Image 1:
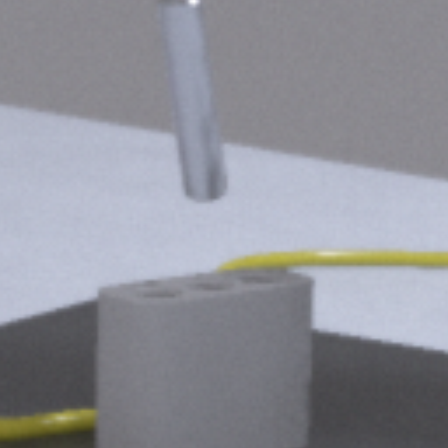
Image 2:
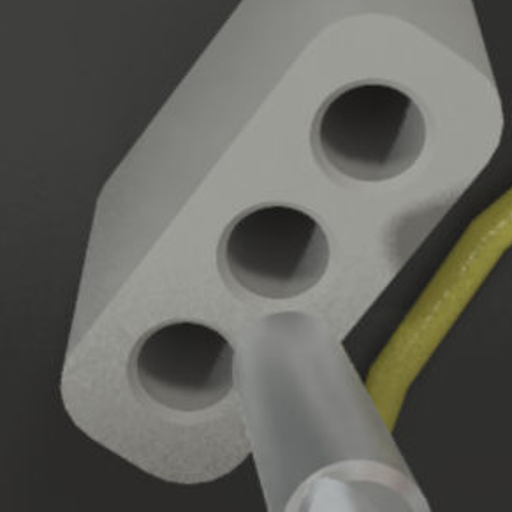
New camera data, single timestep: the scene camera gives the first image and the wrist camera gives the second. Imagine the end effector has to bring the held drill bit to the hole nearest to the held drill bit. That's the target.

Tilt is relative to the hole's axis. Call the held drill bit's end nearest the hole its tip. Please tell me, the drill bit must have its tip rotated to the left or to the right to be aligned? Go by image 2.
To the right.
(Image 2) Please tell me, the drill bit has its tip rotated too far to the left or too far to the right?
Too far to the left.
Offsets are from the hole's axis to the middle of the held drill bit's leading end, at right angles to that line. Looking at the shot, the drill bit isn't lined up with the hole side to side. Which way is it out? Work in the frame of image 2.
Right
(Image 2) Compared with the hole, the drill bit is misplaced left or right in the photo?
Right
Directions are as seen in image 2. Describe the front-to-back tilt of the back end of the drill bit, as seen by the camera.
Leaning toward the camera
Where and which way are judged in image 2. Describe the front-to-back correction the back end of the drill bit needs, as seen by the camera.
Leaning away from the camera
